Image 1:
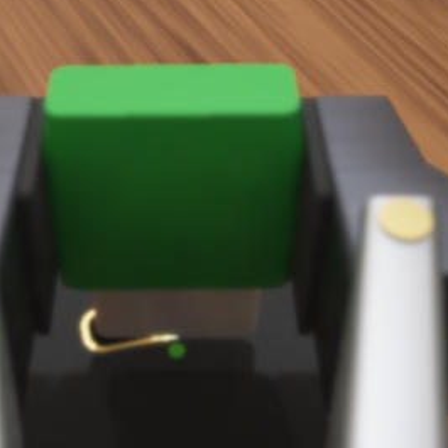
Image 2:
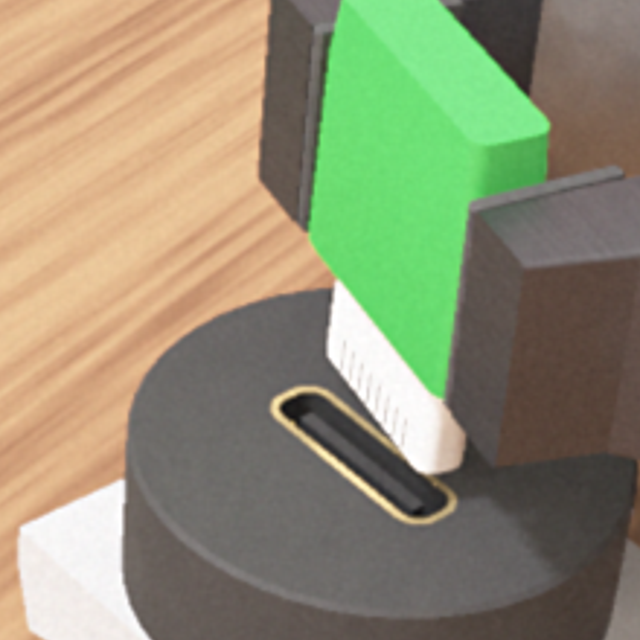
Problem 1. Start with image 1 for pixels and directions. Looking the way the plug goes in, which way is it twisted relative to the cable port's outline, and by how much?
Clockwise, 13°
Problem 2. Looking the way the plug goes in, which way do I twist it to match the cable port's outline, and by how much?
Counterclockwise, 13°
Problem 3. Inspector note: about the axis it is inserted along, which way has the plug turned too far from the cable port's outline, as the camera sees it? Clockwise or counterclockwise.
clockwise
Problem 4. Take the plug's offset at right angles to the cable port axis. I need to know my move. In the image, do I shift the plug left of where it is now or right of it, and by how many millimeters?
Left of it, 1.2 mm
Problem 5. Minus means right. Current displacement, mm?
-1.2 mm
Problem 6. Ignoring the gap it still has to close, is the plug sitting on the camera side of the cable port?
Yes
